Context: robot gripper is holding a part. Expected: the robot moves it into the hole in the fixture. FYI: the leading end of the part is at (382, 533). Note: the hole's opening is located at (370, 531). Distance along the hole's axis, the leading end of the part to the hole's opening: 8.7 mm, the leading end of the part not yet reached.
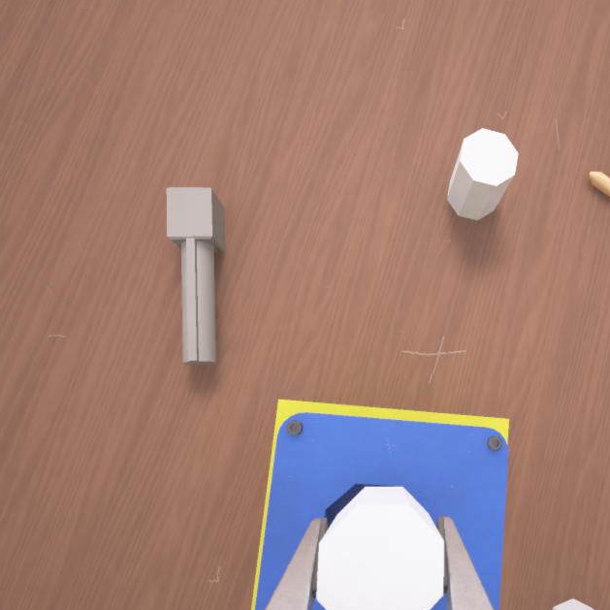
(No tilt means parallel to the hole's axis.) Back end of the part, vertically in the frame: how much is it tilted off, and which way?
2°, up
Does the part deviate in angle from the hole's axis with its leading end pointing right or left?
Right
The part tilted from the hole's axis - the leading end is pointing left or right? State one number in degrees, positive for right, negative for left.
2
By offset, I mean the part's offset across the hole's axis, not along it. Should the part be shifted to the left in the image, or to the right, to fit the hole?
It should be shifted to the left.
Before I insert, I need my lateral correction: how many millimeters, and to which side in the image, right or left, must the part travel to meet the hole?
4.1 mm, left
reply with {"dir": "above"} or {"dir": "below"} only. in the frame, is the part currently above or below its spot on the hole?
{"dir": "above"}
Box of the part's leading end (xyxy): [336, 486, 428, 581]
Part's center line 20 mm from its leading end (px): (382, 548)
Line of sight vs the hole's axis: 13°
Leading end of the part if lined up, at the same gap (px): (369, 538)
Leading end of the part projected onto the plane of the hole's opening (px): (382, 527)
